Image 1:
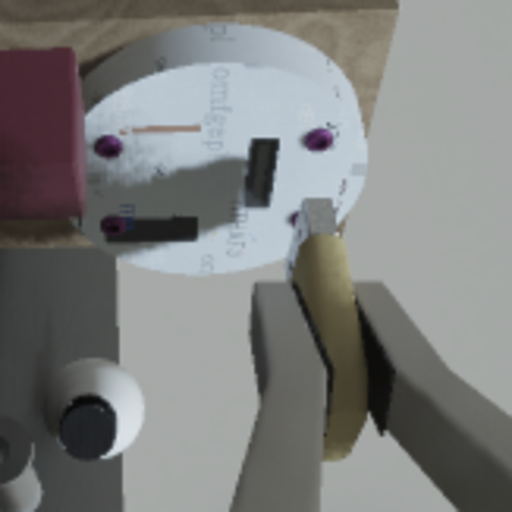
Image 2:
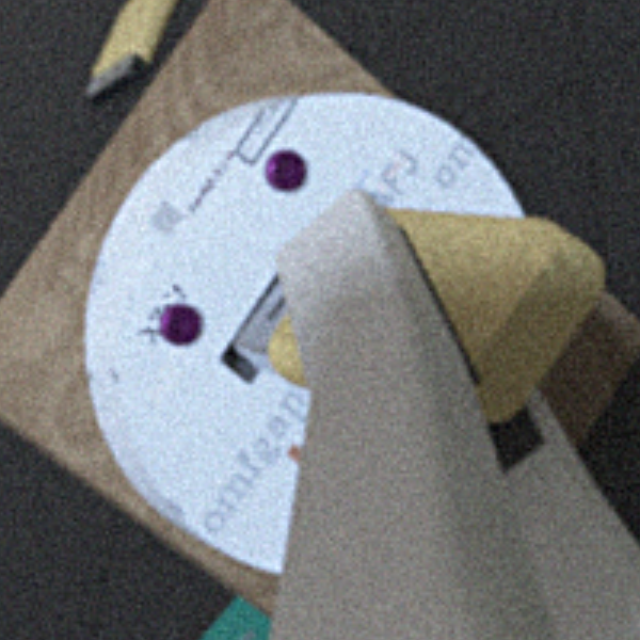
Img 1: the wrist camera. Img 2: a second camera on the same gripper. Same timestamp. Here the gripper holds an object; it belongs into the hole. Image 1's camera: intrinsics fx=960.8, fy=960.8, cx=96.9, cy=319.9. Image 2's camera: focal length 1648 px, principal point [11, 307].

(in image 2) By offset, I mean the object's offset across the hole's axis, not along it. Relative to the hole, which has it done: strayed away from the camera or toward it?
toward
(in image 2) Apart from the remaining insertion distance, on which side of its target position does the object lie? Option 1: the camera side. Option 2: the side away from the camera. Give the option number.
1
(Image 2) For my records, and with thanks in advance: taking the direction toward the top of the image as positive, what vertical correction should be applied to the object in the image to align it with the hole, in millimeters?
-2.4 mm
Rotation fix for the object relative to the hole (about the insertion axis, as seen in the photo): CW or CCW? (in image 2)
CCW
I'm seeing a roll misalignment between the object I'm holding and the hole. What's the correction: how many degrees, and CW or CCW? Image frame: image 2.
3° CCW
